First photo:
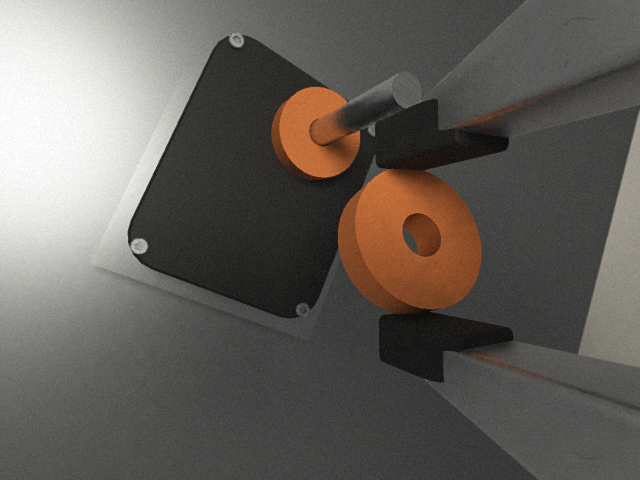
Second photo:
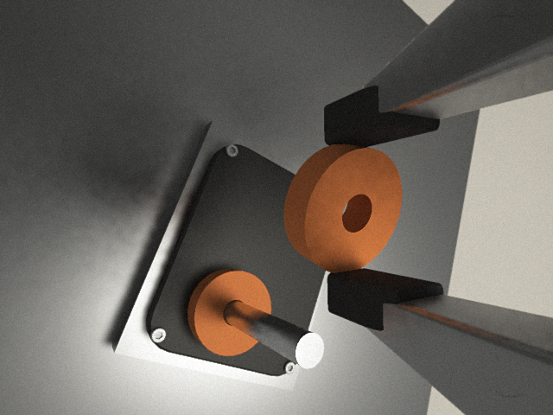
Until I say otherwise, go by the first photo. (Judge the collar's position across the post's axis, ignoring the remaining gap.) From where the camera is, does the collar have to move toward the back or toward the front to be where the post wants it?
back
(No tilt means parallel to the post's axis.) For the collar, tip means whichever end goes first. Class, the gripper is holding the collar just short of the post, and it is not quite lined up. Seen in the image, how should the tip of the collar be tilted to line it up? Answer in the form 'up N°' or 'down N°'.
up 19°
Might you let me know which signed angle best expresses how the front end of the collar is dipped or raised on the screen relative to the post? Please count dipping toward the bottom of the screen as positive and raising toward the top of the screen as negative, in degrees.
+19°
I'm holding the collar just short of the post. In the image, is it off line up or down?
down
